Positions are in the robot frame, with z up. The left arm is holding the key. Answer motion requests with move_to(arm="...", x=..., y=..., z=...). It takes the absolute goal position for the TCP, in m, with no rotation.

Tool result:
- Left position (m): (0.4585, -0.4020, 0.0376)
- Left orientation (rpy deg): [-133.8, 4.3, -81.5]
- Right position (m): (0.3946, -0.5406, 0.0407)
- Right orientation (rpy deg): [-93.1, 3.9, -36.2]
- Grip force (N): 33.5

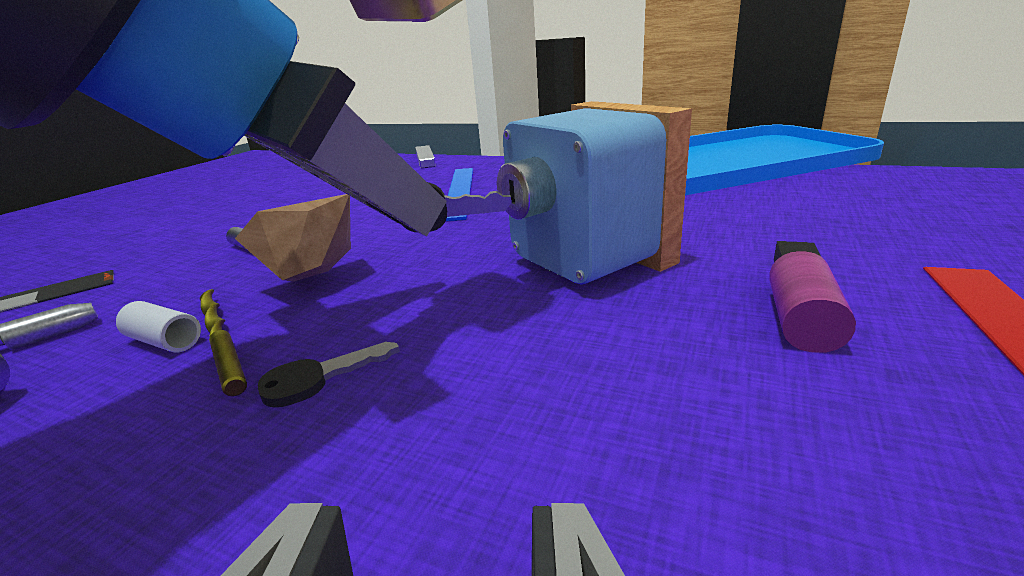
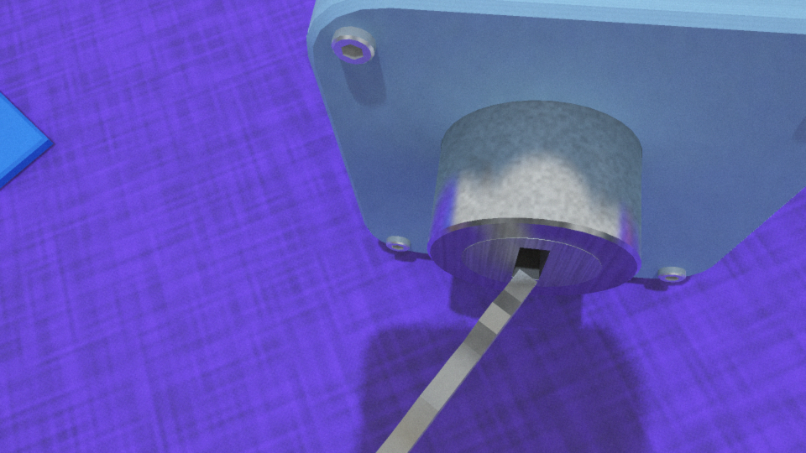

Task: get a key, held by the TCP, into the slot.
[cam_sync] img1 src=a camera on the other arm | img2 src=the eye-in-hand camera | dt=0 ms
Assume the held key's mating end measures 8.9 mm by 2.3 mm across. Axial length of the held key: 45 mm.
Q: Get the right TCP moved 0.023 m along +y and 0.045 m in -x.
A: move_to(arm="right", x=0.3496, y=-0.5176, z=0.0407)

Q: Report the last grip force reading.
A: 33.5 N
